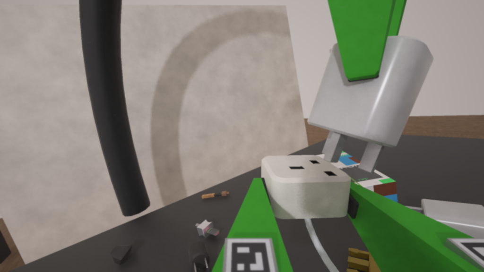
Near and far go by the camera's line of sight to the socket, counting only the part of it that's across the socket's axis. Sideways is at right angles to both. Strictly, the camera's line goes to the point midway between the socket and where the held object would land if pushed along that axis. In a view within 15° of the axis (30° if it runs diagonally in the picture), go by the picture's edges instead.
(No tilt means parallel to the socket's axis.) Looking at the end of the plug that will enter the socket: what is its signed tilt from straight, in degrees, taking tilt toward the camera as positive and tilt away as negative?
7°
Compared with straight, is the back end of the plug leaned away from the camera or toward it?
Away from the camera
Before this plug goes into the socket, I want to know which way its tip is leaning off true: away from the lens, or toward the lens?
Toward the lens
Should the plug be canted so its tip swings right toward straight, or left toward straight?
Right
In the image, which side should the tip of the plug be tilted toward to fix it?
Right
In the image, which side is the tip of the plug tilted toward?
Left
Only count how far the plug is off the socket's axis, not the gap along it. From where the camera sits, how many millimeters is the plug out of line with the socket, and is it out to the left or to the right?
16 mm, to the right
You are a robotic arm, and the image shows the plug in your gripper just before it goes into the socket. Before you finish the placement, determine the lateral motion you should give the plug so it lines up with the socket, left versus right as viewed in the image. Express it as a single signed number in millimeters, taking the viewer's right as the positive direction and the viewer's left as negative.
-16 mm
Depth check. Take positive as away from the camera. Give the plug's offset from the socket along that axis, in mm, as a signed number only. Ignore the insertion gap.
-16
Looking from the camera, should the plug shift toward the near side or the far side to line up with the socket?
Far side
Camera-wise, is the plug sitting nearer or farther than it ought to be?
nearer
